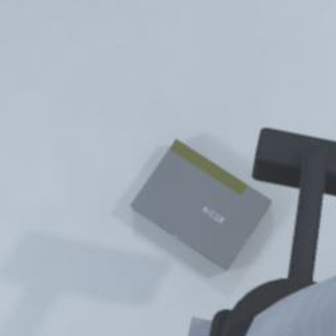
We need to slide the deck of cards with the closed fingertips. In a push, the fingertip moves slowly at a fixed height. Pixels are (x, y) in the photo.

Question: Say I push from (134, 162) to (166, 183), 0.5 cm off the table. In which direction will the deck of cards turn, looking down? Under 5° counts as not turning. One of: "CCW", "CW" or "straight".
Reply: straight
